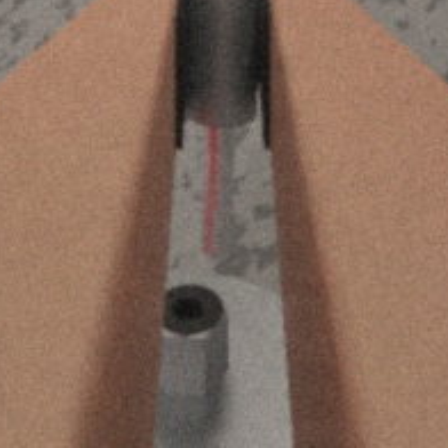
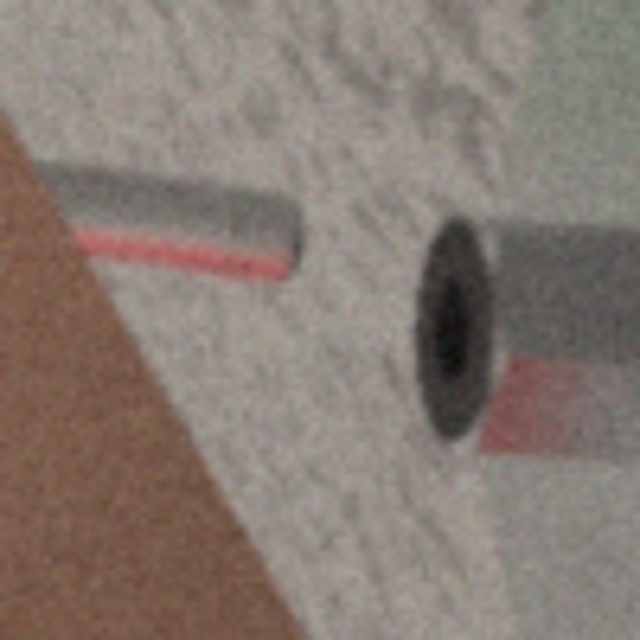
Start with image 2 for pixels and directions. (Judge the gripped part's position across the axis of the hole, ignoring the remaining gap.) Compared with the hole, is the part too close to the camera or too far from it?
Too close

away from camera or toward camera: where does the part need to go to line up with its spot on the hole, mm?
away from camera, 2 mm

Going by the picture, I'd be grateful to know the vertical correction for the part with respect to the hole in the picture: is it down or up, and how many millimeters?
Down, 3 mm

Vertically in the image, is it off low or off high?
High

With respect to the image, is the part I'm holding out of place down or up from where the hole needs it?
up

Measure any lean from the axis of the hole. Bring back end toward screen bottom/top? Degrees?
Toward screen bottom, 4°

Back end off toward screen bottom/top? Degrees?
Toward screen top, 4°

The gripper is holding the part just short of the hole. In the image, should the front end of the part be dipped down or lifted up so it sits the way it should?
up
